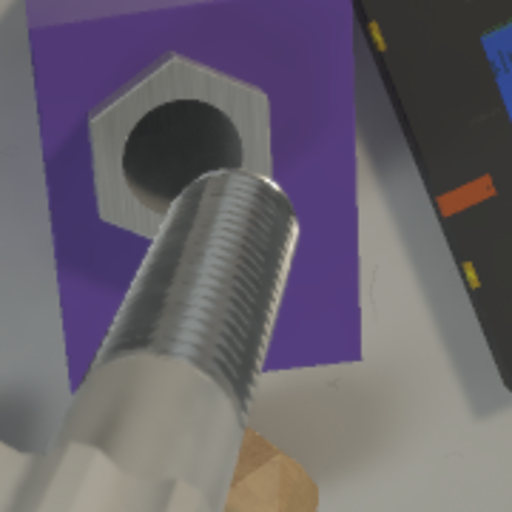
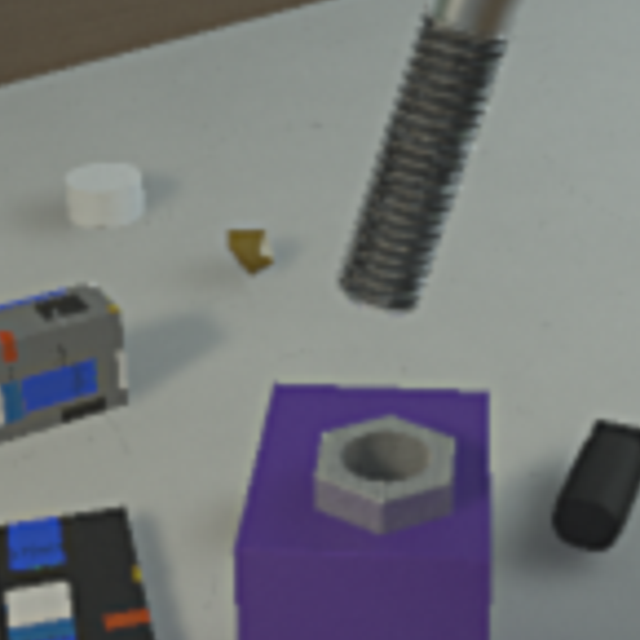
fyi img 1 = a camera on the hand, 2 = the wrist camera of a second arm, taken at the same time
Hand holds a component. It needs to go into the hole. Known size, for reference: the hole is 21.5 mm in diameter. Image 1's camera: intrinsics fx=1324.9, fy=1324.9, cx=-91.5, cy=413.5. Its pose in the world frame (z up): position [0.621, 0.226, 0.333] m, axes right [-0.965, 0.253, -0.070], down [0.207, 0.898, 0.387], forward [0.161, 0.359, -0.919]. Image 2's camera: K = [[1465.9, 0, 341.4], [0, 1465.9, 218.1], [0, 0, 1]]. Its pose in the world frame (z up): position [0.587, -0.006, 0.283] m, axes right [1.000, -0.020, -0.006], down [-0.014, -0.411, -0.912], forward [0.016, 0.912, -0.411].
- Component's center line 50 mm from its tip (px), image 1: (175, 372)
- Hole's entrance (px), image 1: (182, 159)
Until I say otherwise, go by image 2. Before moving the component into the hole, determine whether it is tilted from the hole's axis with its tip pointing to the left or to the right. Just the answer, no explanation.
Left
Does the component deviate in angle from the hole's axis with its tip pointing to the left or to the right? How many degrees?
Left, 17°
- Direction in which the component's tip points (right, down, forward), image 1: [0.34, -0.47, 0.82]
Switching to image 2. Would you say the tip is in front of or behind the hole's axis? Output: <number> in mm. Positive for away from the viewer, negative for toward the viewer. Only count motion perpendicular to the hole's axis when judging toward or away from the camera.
2
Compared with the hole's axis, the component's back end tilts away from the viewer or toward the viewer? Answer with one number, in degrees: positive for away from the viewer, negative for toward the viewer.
3
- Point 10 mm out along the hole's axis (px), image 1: (189, 171)
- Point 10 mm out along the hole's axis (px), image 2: (386, 419)
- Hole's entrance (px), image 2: (386, 456)
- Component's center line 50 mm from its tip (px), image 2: (445, 88)
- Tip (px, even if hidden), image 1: (232, 228)
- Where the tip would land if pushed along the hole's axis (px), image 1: (197, 169)
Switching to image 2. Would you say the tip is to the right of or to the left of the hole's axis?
Left
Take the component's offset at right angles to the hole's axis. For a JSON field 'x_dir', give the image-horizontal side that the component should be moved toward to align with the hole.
right
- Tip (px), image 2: (376, 294)
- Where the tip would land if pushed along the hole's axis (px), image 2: (375, 450)
